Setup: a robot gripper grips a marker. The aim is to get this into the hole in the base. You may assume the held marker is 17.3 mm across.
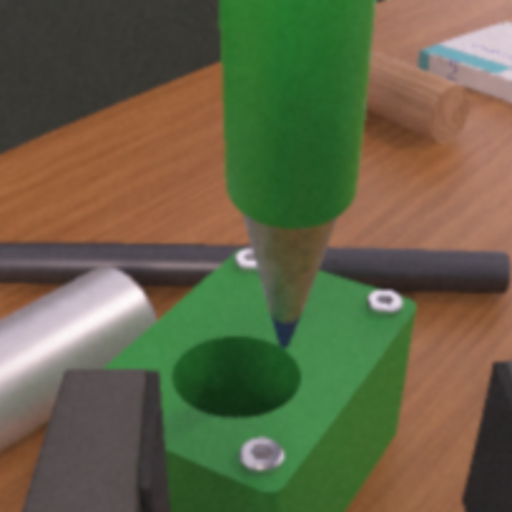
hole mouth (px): (236, 374)
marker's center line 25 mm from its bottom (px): (289, 234)
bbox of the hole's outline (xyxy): [172, 336, 300, 418]
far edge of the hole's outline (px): (238, 336)
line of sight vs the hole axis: 50.6°
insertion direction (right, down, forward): [0.01, 0.82, 0.57]
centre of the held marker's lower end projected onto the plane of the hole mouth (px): (281, 396)
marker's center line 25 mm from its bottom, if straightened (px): (289, 206)
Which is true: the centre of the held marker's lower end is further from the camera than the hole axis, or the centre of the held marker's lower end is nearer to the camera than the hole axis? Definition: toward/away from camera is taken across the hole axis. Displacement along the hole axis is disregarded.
nearer
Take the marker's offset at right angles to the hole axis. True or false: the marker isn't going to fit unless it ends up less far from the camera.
False
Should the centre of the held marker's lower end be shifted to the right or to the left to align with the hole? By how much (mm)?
7.8 mm left
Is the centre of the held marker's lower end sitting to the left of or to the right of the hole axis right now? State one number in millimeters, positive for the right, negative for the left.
7.8
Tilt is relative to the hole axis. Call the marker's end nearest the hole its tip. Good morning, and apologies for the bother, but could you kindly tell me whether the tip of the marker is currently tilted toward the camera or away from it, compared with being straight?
Away
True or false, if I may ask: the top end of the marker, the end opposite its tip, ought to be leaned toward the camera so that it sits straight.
False
